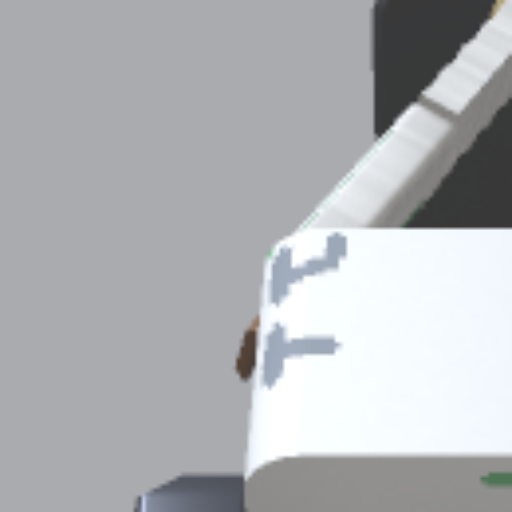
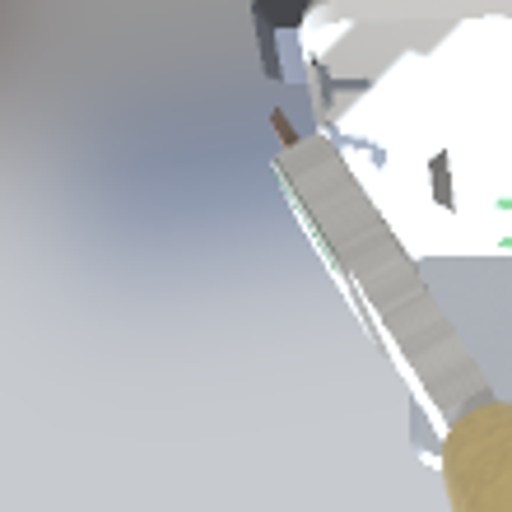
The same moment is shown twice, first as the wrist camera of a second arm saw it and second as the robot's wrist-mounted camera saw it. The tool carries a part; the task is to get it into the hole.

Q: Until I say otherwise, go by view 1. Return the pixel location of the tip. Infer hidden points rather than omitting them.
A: (245, 353)
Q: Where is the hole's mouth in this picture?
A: (413, 308)
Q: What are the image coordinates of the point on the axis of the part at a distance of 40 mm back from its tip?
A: (503, 54)
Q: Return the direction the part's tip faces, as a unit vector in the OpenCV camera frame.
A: [-0.44, 0.41, -0.80]
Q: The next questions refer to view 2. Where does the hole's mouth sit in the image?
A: (441, 181)
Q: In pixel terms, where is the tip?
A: (284, 135)
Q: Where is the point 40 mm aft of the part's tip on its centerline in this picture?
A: (477, 432)
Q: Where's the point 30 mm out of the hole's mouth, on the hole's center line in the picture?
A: (391, 506)
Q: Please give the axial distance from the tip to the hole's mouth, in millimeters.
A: 1 mm
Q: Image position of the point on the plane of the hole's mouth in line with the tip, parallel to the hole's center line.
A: (285, 130)
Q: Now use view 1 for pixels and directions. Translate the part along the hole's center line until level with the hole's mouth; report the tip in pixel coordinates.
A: (245, 360)
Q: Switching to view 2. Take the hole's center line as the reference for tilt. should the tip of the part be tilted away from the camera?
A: no
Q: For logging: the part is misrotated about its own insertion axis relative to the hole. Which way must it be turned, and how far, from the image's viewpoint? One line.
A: clockwise 14 degrees
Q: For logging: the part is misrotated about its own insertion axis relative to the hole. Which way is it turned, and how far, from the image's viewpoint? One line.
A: counterclockwise 14 degrees
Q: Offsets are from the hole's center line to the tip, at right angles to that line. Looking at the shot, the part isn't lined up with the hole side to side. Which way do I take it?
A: Right
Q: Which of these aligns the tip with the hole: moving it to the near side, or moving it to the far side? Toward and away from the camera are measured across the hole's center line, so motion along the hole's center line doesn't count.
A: far side
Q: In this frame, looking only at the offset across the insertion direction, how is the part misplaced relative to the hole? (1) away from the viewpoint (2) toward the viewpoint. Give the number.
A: 2
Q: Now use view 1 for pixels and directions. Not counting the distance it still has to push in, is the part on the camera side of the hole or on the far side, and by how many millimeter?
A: On the far side, 6 mm.
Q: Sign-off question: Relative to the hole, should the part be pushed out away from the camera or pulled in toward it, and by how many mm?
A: In toward the camera, 6 mm
